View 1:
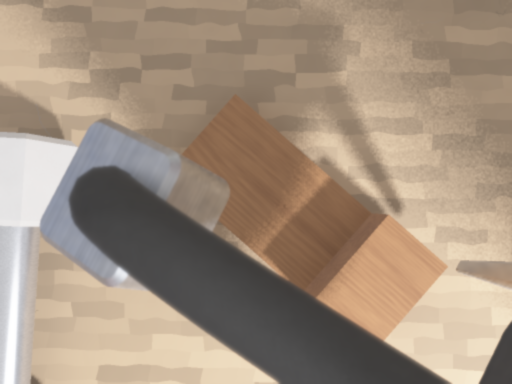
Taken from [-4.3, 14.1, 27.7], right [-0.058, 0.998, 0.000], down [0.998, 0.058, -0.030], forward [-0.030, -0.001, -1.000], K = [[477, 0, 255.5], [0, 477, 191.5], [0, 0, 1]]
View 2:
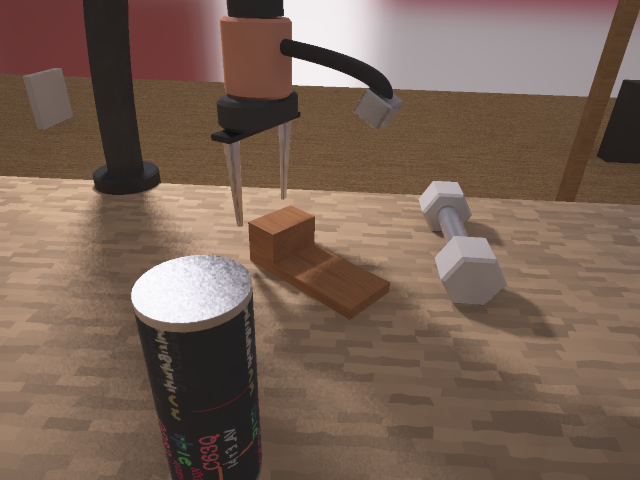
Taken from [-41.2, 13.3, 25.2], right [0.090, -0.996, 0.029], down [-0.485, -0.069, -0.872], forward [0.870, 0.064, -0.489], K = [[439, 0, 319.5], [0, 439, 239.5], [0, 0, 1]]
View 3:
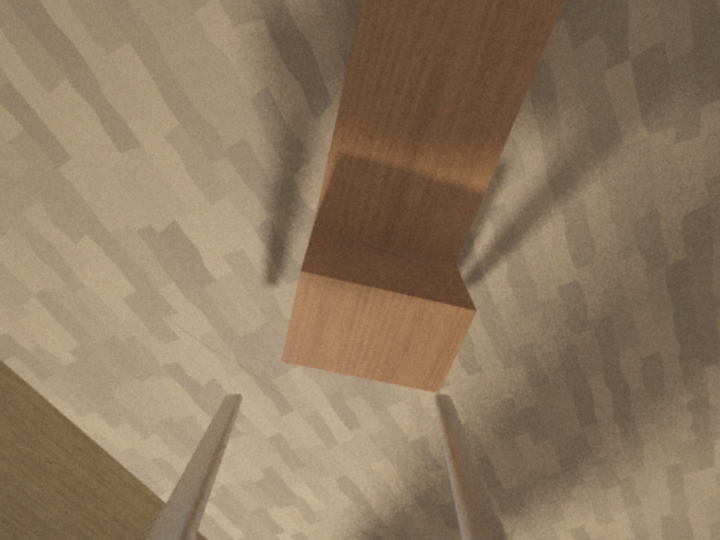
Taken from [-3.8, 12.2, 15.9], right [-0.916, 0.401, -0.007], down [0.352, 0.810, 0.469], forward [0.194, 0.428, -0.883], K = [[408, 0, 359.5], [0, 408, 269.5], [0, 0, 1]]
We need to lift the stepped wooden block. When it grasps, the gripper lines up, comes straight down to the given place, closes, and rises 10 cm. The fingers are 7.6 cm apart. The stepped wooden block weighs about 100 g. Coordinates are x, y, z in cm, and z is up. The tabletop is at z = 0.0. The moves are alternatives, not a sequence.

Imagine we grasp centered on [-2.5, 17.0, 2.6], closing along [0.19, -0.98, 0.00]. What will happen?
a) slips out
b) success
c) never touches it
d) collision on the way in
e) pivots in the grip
d

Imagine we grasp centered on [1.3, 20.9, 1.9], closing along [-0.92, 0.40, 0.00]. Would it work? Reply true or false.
false

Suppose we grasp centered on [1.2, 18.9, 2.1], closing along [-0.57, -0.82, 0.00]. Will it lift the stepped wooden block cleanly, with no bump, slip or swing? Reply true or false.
true

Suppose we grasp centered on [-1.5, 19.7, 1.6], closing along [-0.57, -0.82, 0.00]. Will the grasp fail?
No

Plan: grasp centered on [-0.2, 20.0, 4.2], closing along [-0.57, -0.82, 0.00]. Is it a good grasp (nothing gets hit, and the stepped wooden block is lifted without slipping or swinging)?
Yes

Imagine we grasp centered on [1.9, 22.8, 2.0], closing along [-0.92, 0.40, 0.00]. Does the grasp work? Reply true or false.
false

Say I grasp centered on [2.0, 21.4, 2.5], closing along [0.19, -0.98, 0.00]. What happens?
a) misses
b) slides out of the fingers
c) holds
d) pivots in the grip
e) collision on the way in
b

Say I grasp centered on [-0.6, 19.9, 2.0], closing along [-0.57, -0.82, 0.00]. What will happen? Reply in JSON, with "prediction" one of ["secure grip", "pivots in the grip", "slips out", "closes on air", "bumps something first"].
{"prediction": "secure grip"}
